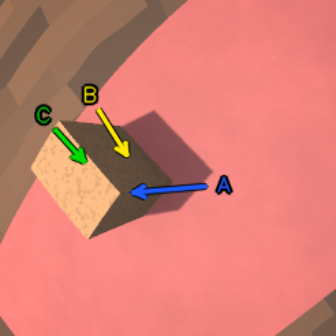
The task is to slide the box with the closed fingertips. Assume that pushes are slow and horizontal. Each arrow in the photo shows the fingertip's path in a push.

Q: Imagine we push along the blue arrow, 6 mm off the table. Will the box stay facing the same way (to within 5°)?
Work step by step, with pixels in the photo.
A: The push goes from (205, 186) to (133, 192).
In the photo, it goes mostly left.
The center of mass is at (105, 174). Projected to the push's height, it's at (128, 171).
The push's line passes below the center of mass.
Pushing left, below the center of mass, turns it clockwise.
Answer: No.
